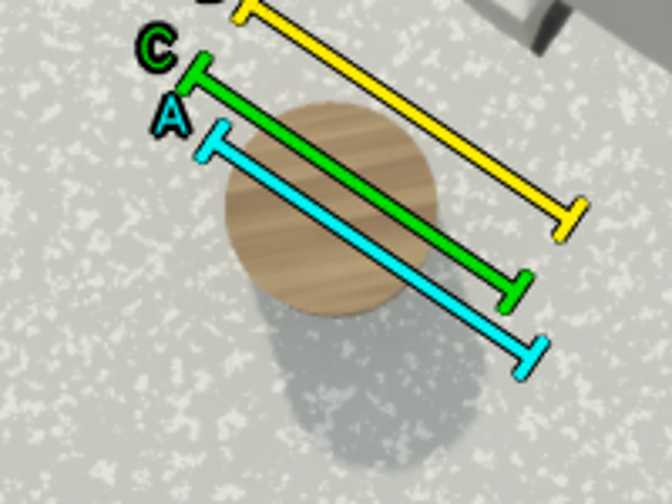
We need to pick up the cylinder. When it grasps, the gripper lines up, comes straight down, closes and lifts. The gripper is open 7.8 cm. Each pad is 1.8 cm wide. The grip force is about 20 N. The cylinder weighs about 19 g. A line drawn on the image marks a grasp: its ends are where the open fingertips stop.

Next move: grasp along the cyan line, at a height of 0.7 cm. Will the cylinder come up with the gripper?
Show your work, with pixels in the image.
Open fingertips: [212, 141] and [531, 358]
Way in: clear.
The fingers overlap it by 1.6 cm from their tips.
Width at the pads: 4.0 cm
Once gripped, the pads press on it head-on.
Weight: about 19 g
Center of mass: [333, 213], 0.2 cm horizontally from the middle of where it's gripped
The pads can hold that.
Answer: Yes.
